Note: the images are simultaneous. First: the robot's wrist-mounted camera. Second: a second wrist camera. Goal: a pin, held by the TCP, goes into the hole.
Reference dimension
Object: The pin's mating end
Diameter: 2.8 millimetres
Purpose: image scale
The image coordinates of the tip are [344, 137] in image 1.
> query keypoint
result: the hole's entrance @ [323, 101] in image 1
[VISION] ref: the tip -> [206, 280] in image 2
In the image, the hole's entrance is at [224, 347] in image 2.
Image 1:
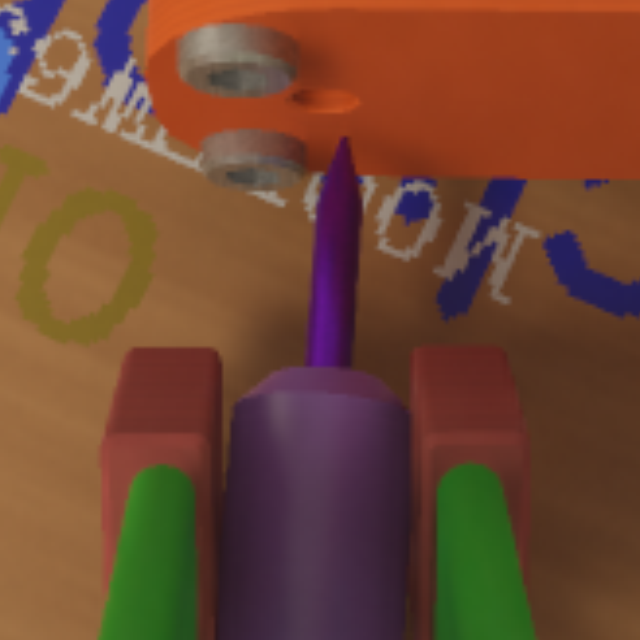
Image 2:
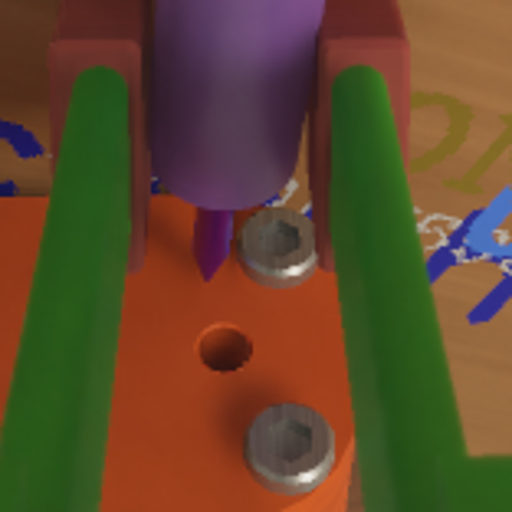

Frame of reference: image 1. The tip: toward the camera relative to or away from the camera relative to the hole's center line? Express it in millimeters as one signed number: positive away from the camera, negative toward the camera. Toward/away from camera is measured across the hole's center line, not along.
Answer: 5.7
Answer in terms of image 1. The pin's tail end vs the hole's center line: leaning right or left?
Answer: left
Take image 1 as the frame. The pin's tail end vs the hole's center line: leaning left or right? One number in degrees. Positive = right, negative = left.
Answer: -3
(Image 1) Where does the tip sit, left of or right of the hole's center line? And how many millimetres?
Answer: 1.3 mm right
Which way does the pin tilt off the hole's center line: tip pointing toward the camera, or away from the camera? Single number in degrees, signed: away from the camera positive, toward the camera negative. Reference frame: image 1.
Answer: 1
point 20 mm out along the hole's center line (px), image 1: [314, 447]
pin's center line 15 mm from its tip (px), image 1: [327, 383]
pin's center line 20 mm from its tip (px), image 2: [225, 119]
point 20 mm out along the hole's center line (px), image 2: [230, 184]
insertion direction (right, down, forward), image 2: [-0.03, 0.70, 0.72]
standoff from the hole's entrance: 0.2 mm
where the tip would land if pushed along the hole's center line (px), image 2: [206, 281]
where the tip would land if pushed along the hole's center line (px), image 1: [344, 134]
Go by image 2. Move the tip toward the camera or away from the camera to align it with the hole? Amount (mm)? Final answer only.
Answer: 5.7 mm toward
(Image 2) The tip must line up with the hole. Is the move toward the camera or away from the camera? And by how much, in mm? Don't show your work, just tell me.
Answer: 5.7 mm toward
